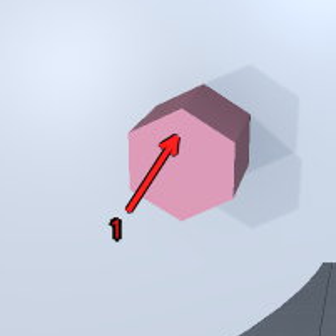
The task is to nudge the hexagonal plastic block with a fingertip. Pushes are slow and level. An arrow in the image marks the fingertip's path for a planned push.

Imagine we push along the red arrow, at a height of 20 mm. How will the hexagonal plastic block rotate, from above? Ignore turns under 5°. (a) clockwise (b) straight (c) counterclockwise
a
